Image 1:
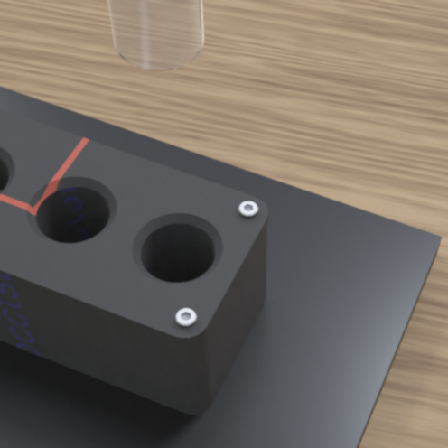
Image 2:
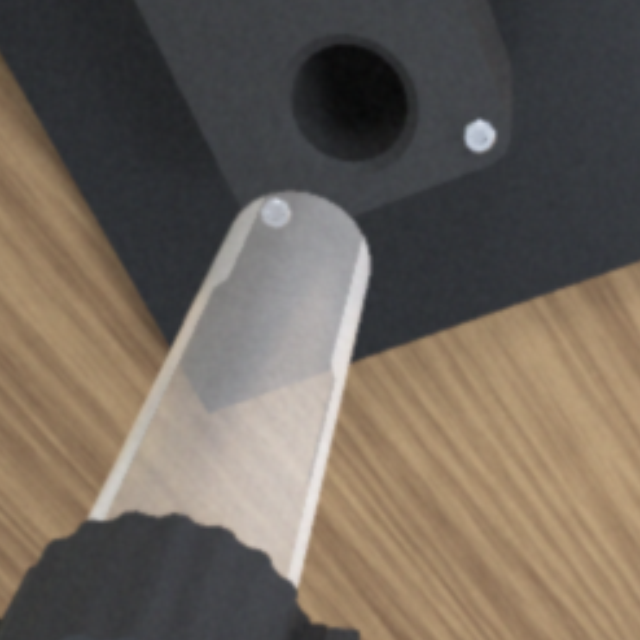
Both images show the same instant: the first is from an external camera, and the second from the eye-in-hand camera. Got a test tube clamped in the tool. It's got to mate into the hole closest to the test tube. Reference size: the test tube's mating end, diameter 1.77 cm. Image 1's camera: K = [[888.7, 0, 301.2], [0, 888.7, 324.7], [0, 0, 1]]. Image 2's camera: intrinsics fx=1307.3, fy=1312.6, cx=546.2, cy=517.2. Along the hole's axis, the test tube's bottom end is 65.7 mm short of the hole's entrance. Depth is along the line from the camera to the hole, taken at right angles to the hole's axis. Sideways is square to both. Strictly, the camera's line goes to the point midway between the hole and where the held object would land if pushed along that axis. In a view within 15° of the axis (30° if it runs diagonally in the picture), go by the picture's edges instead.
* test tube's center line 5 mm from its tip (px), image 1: (157, 22)
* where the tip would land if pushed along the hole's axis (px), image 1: (180, 246)
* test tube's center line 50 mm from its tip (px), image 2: (226, 464)
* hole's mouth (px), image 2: (348, 107)
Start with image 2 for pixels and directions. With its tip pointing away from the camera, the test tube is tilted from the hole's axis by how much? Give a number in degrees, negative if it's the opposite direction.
0
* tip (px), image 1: (159, 43)
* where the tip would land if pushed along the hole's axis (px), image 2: (353, 109)
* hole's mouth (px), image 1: (177, 247)
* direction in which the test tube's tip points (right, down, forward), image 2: [-0.02, -0.55, 0.84]
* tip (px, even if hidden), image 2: (299, 258)
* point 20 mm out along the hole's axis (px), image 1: (172, 197)
